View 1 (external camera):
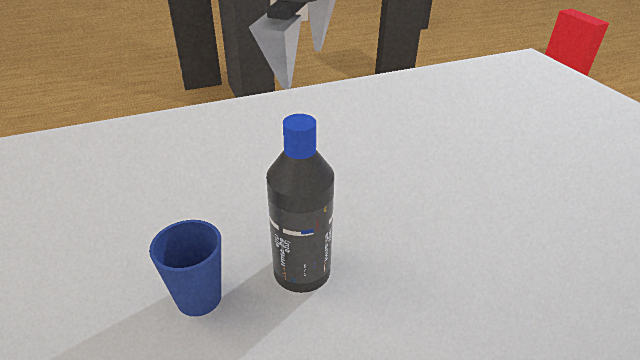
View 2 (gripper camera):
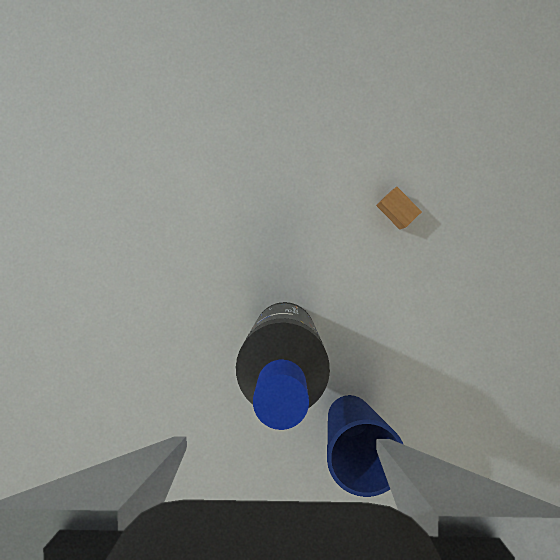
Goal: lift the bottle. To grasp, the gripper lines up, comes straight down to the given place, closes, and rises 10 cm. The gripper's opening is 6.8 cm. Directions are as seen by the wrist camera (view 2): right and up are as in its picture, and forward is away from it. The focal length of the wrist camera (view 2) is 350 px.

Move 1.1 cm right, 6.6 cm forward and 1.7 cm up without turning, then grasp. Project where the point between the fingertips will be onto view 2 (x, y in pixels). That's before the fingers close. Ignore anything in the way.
(301, 356)

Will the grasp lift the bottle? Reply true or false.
false

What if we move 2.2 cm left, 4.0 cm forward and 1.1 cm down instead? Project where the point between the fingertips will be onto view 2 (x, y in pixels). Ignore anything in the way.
(235, 427)
